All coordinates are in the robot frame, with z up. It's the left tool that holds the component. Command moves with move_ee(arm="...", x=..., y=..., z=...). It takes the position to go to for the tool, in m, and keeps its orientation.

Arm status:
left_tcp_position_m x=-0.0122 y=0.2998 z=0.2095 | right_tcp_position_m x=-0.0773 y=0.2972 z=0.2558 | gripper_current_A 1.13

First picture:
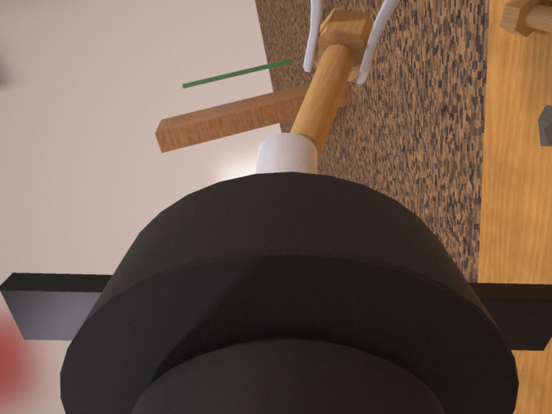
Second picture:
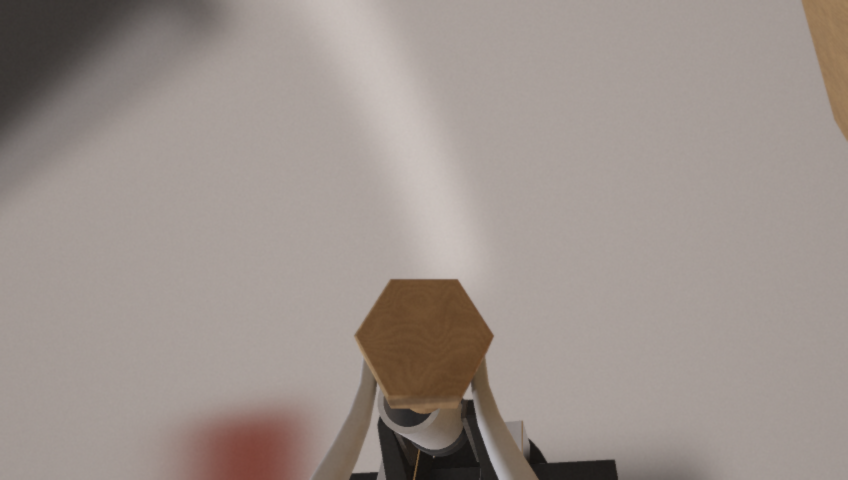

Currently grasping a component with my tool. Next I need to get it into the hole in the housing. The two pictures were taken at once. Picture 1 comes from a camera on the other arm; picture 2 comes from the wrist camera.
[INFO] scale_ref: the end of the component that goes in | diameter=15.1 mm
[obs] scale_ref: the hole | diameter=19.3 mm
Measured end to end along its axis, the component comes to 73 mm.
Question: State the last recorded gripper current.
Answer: 1.13 A
